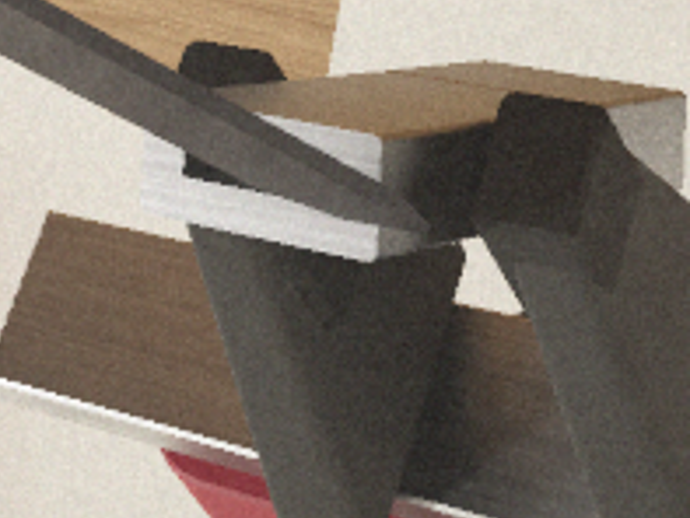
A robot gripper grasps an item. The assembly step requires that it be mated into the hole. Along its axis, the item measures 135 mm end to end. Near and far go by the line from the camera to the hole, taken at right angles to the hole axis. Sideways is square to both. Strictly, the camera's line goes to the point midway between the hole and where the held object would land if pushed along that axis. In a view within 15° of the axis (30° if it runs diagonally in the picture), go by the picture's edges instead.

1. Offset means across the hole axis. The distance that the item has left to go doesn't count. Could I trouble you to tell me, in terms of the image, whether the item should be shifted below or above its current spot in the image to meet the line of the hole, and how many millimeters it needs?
Above, 5.1 mm
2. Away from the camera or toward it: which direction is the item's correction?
Away from the camera.
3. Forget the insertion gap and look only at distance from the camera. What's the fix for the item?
Move it away from the camera.
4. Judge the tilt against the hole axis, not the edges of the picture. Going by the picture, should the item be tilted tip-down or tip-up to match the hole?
tip-up
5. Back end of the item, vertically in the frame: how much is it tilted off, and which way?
21.7°, up
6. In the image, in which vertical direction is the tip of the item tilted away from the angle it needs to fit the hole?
Down
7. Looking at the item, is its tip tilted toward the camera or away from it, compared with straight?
toward
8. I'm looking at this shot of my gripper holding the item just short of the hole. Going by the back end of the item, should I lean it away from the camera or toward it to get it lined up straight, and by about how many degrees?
Toward the camera, 2.4°
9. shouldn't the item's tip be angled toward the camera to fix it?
no
